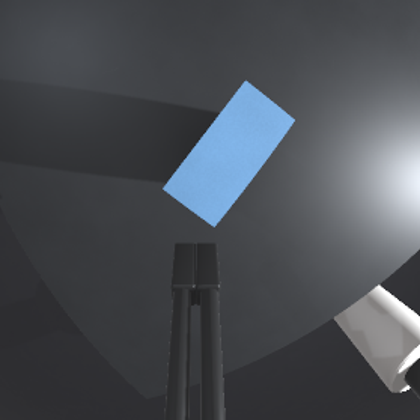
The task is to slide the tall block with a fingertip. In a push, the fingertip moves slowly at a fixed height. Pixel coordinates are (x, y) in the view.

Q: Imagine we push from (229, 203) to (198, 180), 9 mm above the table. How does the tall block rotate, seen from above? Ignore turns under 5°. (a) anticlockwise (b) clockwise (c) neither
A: b
